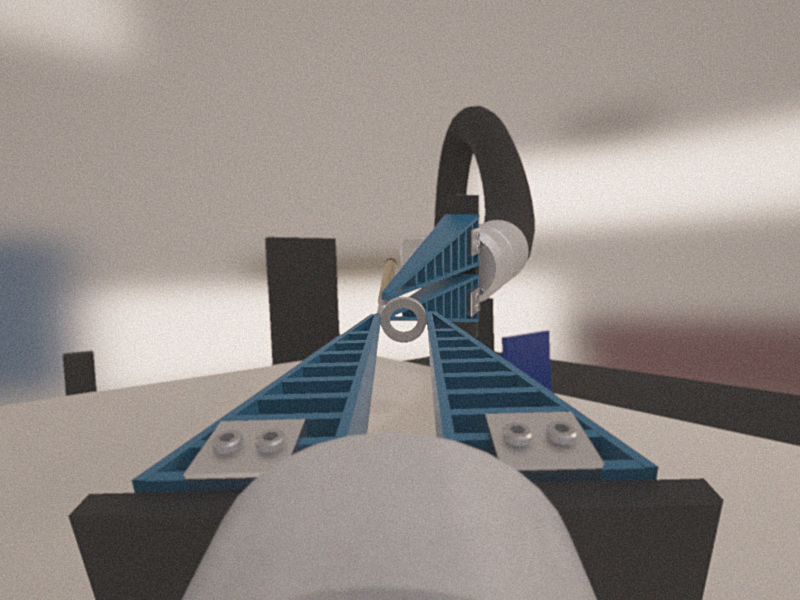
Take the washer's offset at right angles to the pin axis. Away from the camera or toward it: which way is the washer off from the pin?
toward
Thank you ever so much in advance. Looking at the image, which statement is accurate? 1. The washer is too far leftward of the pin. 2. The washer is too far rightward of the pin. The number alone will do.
2
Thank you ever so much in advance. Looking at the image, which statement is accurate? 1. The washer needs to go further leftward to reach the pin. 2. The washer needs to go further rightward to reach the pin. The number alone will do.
1
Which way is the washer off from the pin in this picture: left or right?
right
